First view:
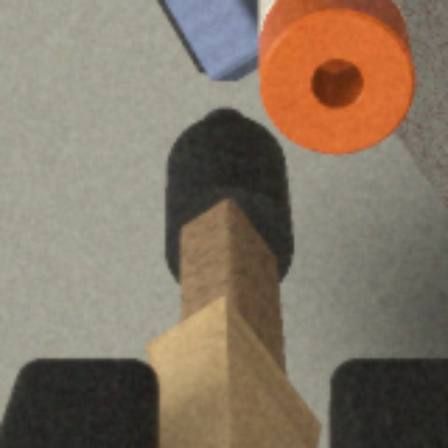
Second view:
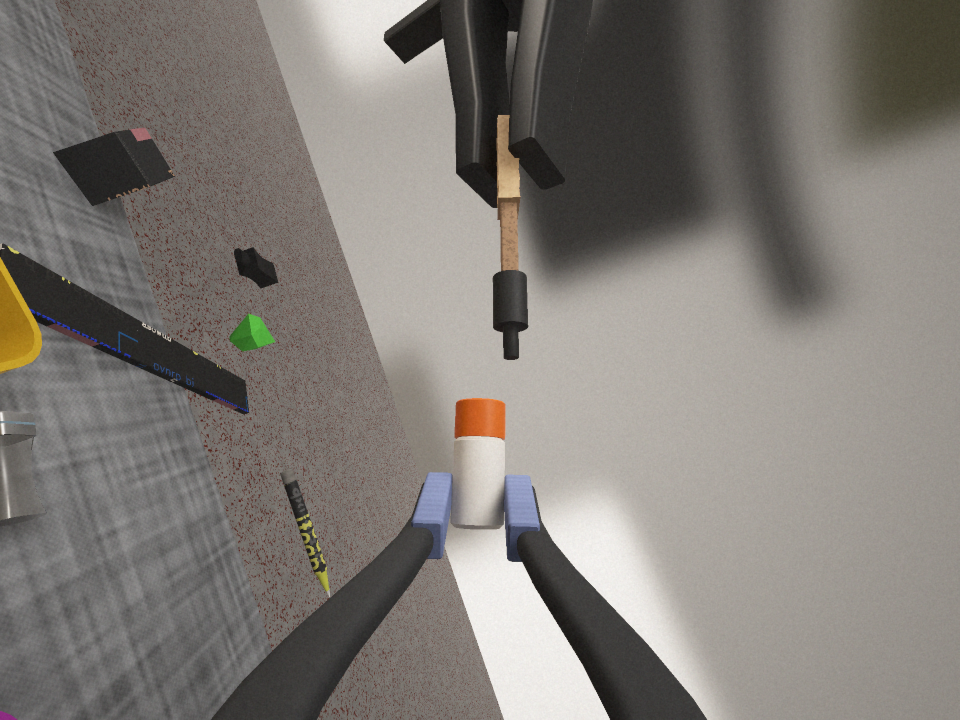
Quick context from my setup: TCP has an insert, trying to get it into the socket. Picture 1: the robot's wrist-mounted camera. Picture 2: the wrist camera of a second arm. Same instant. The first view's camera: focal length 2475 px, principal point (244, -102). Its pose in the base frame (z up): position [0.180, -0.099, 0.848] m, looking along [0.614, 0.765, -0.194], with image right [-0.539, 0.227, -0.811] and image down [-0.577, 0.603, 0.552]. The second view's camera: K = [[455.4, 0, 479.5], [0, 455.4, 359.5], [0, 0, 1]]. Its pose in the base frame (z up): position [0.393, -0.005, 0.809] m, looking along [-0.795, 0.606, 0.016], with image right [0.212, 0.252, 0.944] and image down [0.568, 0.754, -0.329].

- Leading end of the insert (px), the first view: (224, 130)
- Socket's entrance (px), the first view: (337, 84)
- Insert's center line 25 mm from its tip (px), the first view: (229, 253)
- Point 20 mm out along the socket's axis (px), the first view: (346, 176)
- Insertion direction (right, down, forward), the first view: [0.00, -0.30, 0.95]
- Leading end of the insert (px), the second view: (511, 358)
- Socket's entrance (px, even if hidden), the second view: (480, 402)
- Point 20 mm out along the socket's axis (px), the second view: (482, 334)
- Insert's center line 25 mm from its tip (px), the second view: (509, 273)
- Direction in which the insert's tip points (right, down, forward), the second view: [0.00, 0.96, -0.27]
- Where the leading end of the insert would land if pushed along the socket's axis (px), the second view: (510, 399)
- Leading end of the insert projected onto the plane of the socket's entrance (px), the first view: (225, 80)
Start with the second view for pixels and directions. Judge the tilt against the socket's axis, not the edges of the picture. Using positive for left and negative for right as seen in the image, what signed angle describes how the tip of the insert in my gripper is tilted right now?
-2°
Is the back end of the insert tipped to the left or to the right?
left
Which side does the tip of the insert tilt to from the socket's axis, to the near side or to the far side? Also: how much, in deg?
0°
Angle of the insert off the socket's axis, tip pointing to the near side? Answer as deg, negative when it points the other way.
0
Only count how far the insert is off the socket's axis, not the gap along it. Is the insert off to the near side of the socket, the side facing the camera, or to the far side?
near
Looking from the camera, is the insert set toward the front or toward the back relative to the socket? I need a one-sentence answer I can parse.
It is set toward the front.
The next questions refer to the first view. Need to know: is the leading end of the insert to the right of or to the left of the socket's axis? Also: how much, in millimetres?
9.9 mm left
